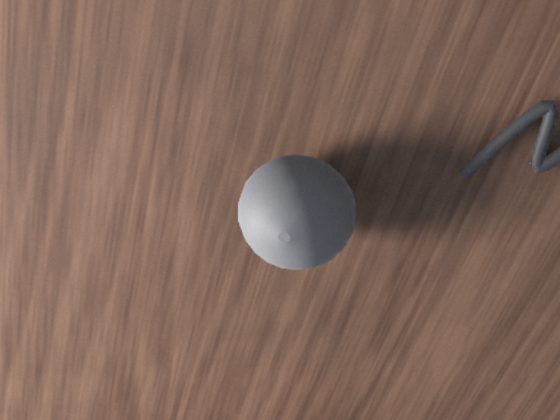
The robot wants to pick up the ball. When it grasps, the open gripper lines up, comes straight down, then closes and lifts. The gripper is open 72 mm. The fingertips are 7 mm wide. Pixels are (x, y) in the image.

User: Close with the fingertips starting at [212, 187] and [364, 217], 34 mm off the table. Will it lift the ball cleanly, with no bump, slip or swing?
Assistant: Yes.
